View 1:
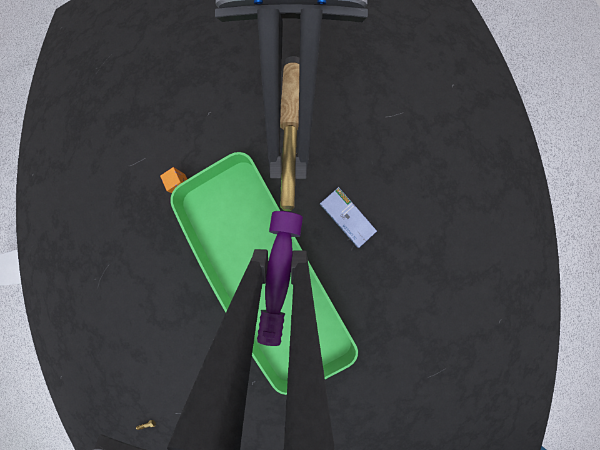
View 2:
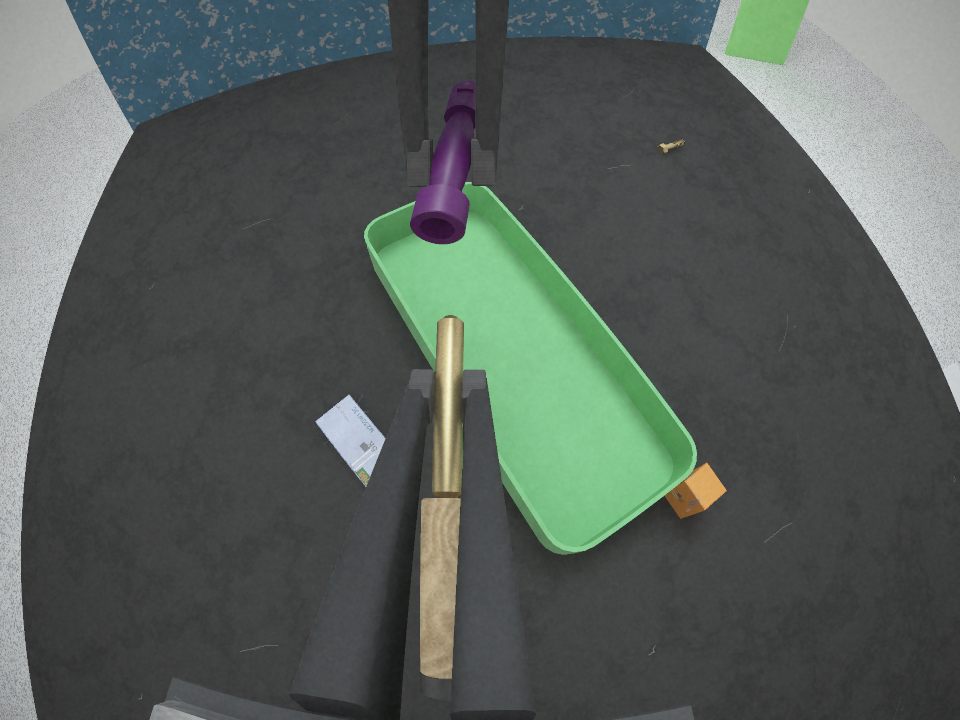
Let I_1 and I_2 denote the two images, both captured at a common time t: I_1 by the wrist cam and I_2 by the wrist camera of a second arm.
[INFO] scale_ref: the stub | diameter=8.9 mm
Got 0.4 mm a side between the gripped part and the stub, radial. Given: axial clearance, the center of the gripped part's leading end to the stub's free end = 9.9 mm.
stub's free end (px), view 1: [287, 210]
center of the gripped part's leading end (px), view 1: [287, 214]
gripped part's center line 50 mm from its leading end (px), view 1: [272, 315]
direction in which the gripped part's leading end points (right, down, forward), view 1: [0.14, -0.98, 0.17]
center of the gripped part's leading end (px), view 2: [437, 228]
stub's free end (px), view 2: [450, 318]
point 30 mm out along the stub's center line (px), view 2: [453, 244]
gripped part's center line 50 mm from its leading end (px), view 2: [462, 115]
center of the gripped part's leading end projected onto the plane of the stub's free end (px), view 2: [435, 258]
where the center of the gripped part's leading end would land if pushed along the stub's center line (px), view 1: [288, 195]

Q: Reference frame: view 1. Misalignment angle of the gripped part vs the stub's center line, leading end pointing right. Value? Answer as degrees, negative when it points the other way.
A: 7

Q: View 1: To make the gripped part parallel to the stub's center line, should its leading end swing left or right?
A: left

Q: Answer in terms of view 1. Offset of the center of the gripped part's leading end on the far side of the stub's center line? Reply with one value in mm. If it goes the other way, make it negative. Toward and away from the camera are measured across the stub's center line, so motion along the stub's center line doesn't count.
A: -36

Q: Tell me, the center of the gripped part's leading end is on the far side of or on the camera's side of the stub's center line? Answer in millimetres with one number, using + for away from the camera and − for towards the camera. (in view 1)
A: -36

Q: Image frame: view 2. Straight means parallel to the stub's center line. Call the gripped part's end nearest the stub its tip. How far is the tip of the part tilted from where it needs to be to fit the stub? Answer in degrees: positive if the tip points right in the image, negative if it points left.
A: -7°

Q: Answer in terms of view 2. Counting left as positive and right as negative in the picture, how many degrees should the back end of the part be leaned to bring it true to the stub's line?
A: 7°
